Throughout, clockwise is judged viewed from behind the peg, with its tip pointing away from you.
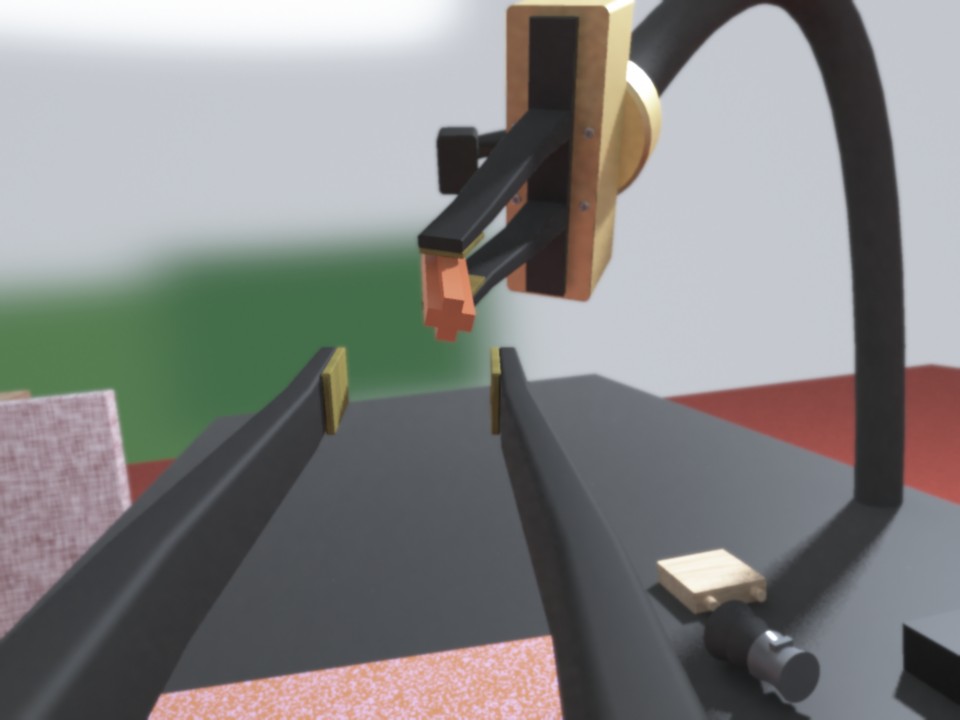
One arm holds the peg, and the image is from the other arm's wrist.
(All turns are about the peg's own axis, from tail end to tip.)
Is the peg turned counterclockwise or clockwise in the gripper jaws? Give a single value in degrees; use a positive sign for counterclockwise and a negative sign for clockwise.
13.5
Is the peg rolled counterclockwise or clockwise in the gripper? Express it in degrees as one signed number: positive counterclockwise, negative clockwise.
13.5
